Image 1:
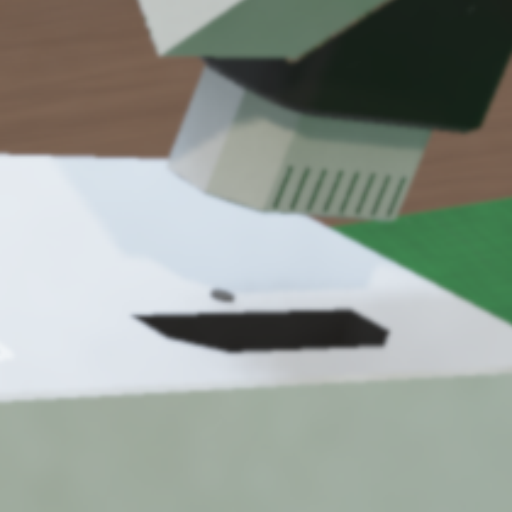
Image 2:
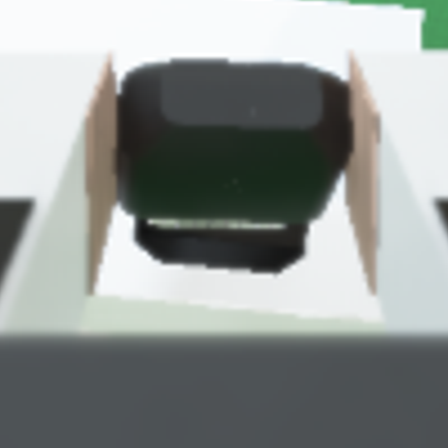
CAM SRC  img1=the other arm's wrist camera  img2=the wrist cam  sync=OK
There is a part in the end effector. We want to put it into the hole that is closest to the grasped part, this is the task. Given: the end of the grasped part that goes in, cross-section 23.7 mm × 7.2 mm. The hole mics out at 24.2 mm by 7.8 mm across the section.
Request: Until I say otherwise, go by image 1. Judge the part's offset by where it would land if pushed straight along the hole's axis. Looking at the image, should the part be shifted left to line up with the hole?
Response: No

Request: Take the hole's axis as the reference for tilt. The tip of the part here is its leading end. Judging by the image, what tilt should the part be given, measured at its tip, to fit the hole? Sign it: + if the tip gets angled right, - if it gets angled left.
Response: 7°
